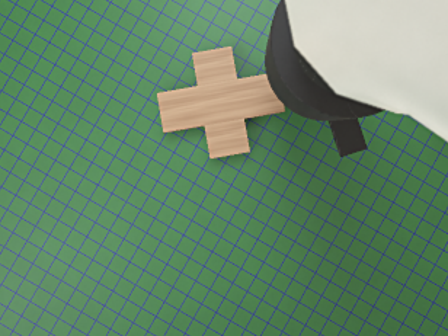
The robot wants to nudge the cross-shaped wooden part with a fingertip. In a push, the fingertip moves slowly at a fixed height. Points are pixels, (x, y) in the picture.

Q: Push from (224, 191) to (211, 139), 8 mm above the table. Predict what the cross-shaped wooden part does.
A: It slides, and turns clockwise by about 10° (seen from above).
